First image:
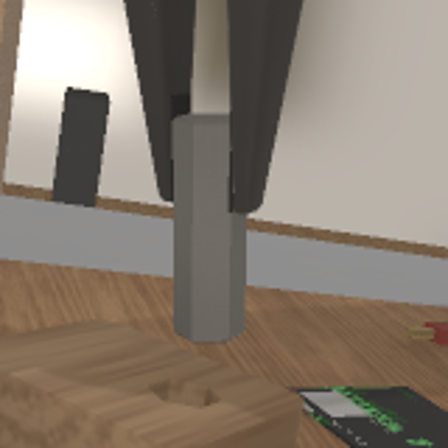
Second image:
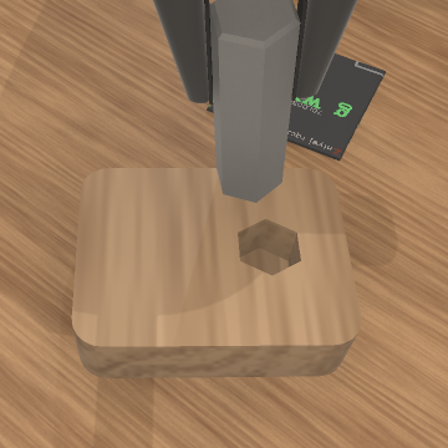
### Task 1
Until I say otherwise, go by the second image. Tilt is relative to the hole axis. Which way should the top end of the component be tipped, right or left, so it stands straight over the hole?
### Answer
It should be tipped right.

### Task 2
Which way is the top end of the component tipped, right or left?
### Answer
It's tipped left.

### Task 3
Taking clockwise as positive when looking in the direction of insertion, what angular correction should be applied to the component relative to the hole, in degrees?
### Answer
8°

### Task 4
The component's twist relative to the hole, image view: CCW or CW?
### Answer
CCW

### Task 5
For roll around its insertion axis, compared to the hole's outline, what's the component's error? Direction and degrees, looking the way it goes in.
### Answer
Counterclockwise 8°

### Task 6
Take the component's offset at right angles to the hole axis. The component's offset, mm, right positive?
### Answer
-9.3 mm

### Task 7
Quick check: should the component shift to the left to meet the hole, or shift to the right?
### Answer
It should shift to the right.

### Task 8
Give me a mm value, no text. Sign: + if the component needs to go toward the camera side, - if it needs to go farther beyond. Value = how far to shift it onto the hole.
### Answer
13.0

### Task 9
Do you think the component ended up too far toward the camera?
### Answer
No

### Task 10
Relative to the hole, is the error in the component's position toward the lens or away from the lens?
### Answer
Away from the lens

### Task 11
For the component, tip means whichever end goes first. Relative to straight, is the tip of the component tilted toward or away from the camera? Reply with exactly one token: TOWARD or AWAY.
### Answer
AWAY

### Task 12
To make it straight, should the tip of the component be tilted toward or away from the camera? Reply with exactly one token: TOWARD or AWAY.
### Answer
TOWARD

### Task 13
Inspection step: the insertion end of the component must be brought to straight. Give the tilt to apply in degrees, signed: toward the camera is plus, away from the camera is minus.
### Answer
8°
